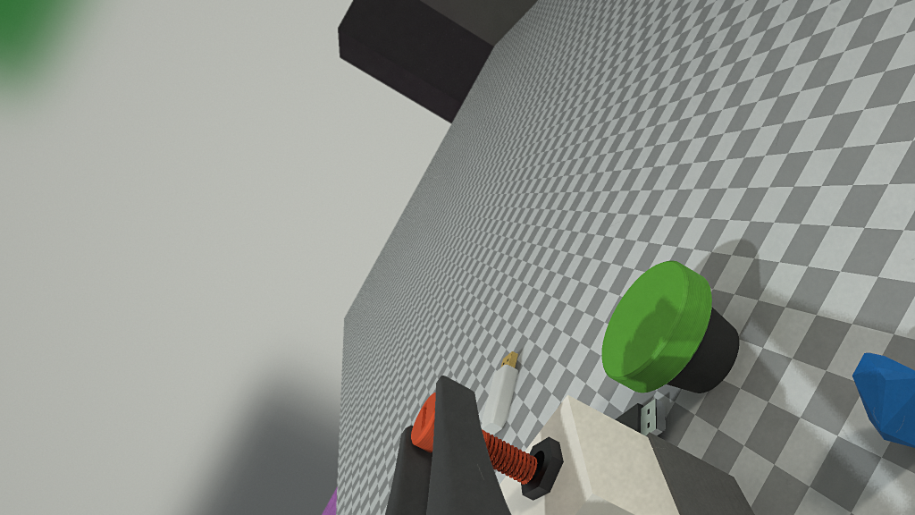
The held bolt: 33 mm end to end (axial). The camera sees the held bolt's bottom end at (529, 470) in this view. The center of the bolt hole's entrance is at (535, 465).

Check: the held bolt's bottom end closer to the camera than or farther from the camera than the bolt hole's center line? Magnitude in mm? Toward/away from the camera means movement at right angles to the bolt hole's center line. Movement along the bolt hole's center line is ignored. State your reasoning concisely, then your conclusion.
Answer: Tip at (529, 470), bolt hole at (535, 465)
Gap along the axis ≈ 0.2 mm
Pushed straight in, it lands at (530, 471)
Its miss has a component of 2.6 px farther from the camera
Scale that way ≈ 1.51 px/mm
Offset = 2.6 / 1.51 = 1.7 mm
Answer: farther, 1.7 mm

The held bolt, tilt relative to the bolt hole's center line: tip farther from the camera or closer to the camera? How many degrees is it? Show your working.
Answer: If it were straight, the held bolt would be seen about 67° from end-on
It's seen about 66° from end-on
Its tail end leans 67 - 66 = 1° closer to the camera, so its tip points farther from the camera
Answer: farther, 1 degree

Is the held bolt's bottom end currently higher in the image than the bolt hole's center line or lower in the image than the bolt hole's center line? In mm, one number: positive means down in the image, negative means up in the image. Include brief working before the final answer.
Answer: Tip at (529, 470), bolt hole at (535, 465)
Gap along the axis ≈ 0.2 mm
Pushed straight in, it lands at (530, 471)
Its miss has a component of 7.4 px down in the image
Scale that way ≈ 3.81 px/mm
Offset = 7.4 / 3.81 = 1.9 mm
Answer: 1.9

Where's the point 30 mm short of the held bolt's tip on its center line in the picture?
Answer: (434, 421)

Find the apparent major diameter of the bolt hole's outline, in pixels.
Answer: 32 px

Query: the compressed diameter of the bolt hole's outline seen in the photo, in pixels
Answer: 13 px

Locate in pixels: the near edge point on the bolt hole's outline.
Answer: (541, 468)

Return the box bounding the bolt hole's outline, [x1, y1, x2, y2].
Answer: [526, 450, 544, 480]

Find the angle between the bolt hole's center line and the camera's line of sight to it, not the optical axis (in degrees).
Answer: 67 degrees

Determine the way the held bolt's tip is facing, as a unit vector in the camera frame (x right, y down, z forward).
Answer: [0.85, 0.49, 0.18]
